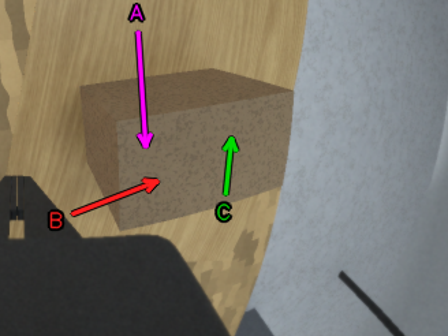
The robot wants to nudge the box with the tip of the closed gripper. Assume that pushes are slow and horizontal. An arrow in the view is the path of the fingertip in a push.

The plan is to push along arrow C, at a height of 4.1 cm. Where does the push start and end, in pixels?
From (225, 193) to (231, 138)

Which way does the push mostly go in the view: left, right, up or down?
up

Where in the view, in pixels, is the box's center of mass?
(180, 132)

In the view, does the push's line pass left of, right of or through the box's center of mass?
Right of it

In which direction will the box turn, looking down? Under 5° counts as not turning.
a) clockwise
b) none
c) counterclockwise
c
